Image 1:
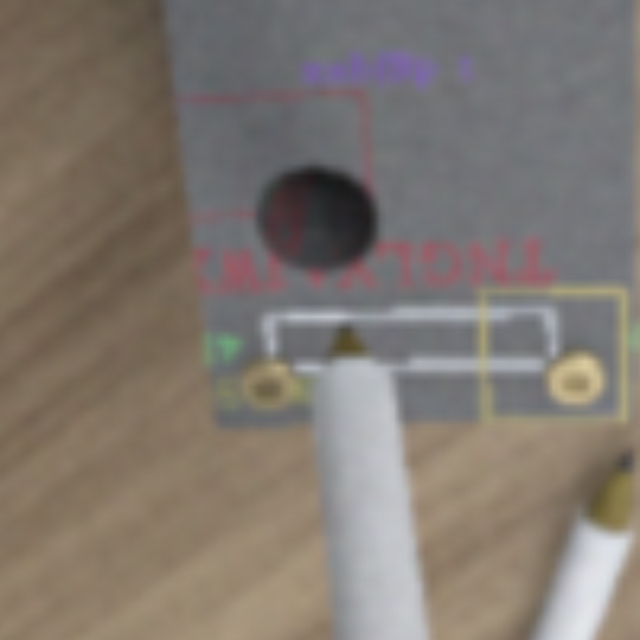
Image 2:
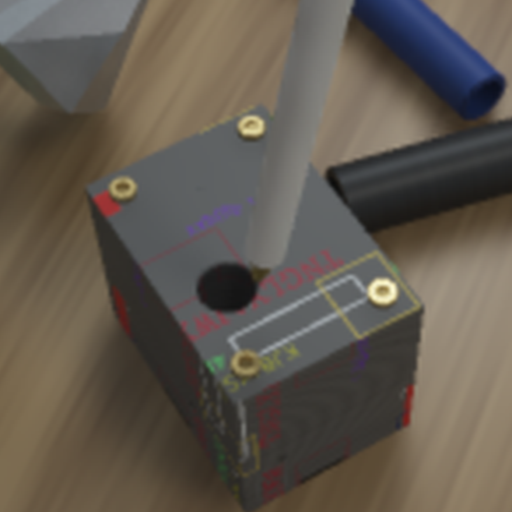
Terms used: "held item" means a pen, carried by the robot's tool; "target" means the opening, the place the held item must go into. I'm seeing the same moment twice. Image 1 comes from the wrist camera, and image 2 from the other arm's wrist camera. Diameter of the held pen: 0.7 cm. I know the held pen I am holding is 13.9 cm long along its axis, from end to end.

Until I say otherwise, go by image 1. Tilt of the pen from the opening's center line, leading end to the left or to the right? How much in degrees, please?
left, 9°
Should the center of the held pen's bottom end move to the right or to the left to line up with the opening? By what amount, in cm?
left, 0.40 cm
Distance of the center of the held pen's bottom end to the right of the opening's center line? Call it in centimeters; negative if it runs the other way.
0.40
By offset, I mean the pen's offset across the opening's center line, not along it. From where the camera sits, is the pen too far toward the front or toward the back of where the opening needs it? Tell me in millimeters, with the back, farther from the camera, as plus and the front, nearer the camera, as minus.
+5.9 mm
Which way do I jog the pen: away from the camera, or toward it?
toward
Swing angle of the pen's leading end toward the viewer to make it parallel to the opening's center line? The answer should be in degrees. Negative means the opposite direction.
-4
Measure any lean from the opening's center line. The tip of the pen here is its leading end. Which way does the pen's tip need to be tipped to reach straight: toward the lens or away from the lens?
Away from the lens, by 4°.
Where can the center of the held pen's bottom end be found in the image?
(344,322)
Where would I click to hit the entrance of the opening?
(315,222)
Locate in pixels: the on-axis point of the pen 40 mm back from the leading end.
(379,624)
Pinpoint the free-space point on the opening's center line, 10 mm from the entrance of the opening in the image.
(305,275)
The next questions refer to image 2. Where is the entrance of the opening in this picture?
(226,287)
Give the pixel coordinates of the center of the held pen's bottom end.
(256,285)
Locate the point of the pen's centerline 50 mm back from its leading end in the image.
(302,94)
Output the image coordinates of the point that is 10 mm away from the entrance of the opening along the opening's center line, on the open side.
(223,254)
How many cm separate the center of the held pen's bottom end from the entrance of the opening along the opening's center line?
0.67 cm
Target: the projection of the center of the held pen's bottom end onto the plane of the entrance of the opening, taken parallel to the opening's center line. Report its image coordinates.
(257,306)
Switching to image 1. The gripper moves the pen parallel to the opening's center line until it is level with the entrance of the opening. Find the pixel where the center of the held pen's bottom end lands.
(350,285)
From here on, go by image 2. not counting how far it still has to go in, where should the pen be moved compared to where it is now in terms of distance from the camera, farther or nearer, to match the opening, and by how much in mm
farther, 4.8 mm
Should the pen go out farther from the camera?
Yes
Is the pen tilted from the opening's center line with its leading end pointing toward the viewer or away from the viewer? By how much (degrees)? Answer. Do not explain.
away, 1°
